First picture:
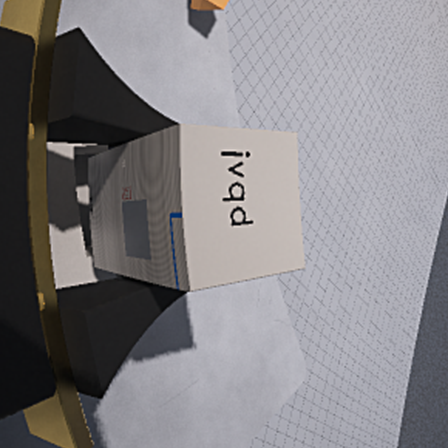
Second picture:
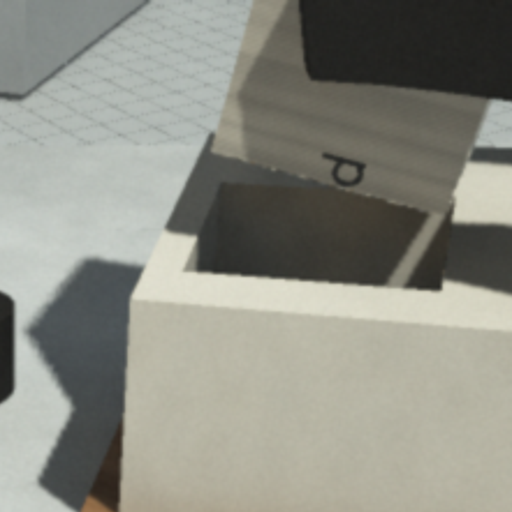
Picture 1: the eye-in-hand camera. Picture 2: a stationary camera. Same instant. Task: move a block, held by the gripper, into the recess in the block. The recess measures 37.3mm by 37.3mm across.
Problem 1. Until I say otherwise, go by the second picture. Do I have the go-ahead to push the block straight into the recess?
Not yet. Swing the block's rear end 11 degrees to the left, pivoting on its leading end. Turn it 5 degrees anticlockwise, as seen from its rear end. Move the block 2.1 mm to the left and 5.3 mm nearer to the camera. Then guide it straight in.
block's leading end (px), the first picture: [132, 210]
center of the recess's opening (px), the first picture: [118, 195]
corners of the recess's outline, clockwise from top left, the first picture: [73, 146], [151, 141], [162, 237], [86, 257]
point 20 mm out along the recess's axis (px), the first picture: [145, 192]
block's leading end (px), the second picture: [347, 145]
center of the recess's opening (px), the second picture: [323, 233]
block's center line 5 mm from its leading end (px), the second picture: [358, 115]
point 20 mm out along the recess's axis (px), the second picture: [338, 107]
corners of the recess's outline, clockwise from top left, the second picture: [221, 182], [456, 196], [441, 291], [182, 271]
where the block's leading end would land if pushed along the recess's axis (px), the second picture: [338, 220]
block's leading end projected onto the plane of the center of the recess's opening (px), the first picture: [117, 211]
